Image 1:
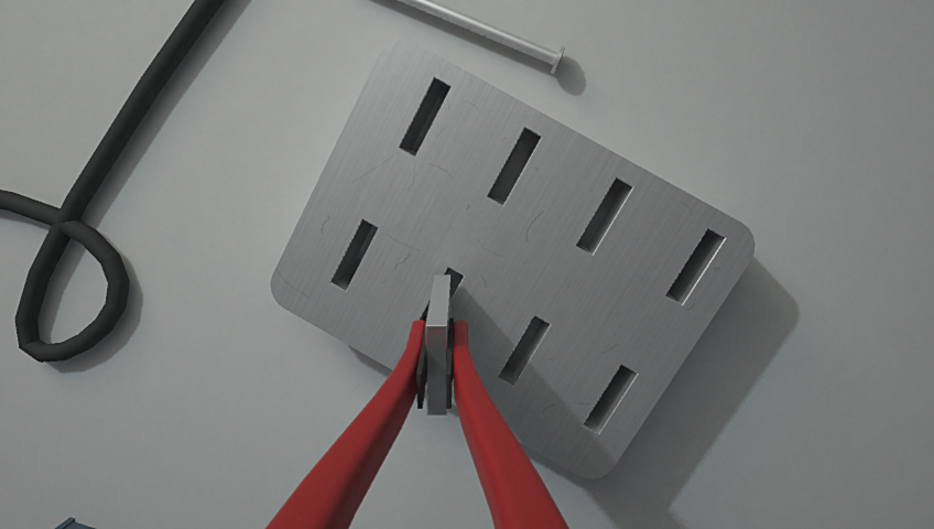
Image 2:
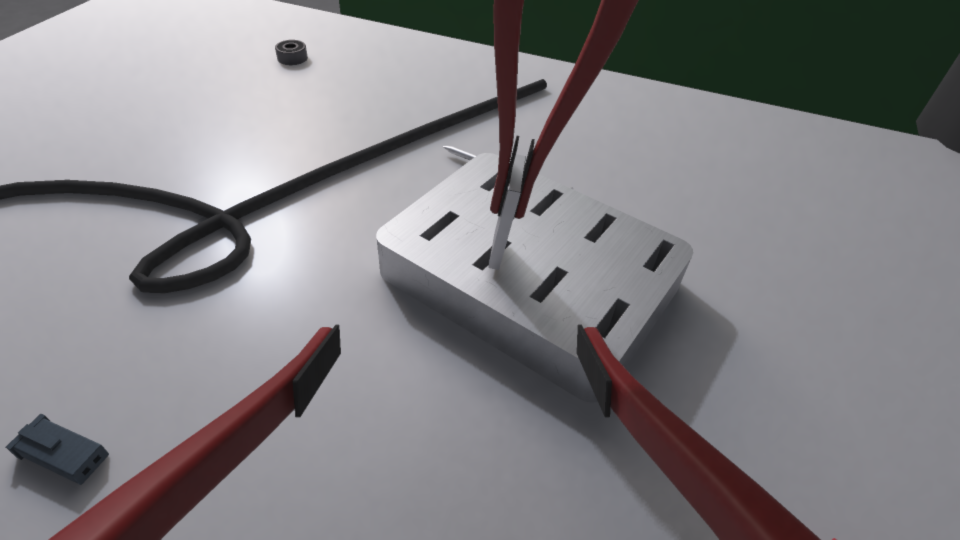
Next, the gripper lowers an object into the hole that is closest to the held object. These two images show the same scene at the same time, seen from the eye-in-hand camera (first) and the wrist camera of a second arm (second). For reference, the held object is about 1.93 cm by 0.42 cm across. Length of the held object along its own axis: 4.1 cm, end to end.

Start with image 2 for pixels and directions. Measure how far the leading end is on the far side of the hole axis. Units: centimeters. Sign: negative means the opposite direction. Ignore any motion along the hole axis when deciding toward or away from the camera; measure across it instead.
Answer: -0.12

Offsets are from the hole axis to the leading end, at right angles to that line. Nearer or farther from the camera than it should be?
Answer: nearer

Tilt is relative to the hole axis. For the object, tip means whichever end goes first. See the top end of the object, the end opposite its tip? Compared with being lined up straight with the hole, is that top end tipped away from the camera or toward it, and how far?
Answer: Toward the camera, 4 degrees.

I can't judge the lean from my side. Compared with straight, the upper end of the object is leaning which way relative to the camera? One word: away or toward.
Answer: toward

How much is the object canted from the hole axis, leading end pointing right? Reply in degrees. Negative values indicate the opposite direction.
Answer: -6

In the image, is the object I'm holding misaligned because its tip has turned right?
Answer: No

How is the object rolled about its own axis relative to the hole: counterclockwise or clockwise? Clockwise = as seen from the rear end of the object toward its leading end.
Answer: counterclockwise

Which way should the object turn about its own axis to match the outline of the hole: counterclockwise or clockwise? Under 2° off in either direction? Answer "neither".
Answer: clockwise
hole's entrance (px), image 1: (438, 303)
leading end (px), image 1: (443, 309)
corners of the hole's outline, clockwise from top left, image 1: (448, 267), (463, 276), (429, 338), (413, 329)
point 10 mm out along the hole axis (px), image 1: (432, 311)
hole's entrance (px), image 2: (492, 253)
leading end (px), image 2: (496, 250)
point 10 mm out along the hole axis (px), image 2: (493, 234)
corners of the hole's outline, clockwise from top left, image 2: (472, 264), (501, 237), (511, 242), (482, 270)
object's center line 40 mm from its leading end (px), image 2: (516, 174)
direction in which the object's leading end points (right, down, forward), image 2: [-0.15, 0.63, 0.76]
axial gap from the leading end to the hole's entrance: 0.28 cm
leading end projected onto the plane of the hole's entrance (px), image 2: (496, 256)
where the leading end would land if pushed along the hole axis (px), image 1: (444, 307)
